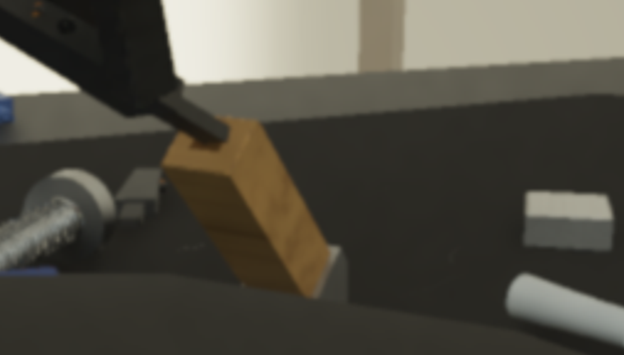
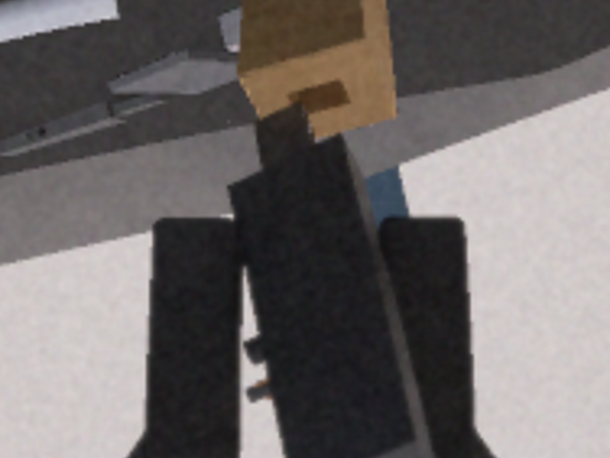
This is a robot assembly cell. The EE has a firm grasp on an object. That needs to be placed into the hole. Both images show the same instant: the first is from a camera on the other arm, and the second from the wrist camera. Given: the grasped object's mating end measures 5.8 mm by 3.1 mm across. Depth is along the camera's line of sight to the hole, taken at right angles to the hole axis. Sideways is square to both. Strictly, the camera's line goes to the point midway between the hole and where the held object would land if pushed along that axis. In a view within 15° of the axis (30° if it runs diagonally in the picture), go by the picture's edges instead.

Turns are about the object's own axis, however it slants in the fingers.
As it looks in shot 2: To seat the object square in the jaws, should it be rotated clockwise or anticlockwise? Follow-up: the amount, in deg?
clockwise, 25 degrees
